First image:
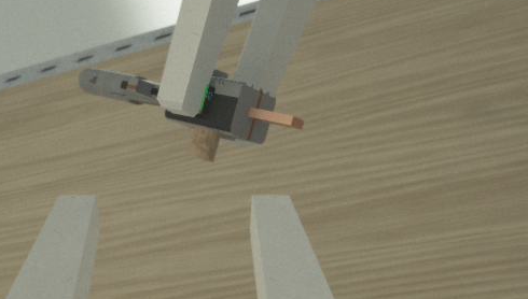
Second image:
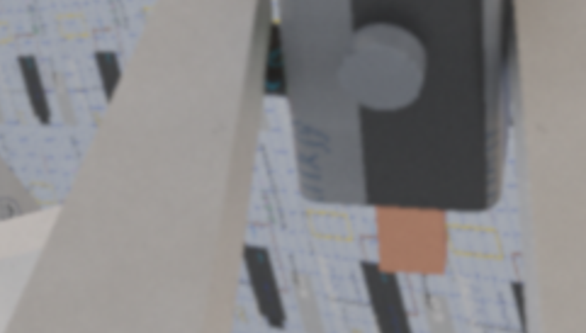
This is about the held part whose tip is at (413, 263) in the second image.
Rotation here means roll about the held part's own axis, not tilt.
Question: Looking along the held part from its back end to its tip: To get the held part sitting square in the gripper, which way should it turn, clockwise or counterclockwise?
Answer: Counterclockwise
